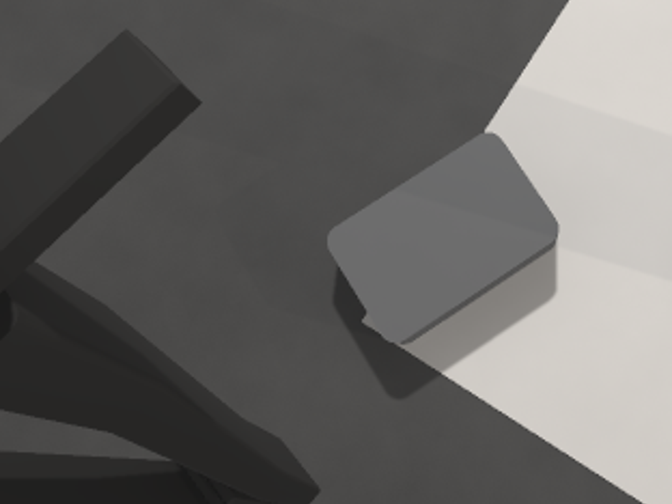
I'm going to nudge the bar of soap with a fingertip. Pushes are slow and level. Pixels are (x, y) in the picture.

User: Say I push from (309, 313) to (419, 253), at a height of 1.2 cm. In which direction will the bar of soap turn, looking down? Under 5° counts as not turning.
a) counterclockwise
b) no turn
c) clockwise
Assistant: b
